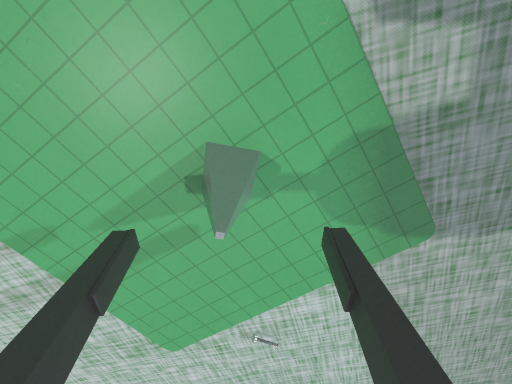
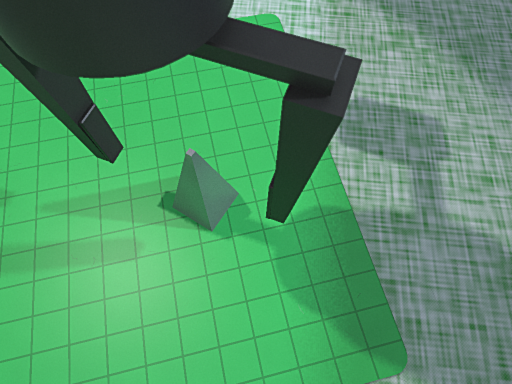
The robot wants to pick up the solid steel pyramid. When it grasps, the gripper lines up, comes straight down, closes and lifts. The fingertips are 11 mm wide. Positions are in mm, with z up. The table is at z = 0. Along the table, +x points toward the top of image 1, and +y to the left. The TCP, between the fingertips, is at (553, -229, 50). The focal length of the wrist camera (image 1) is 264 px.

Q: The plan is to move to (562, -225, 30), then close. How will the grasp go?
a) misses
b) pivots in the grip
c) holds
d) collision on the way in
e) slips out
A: c

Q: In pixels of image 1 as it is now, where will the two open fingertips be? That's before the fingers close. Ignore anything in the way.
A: (140, 198) and (307, 196)

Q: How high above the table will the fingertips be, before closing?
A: 30 mm
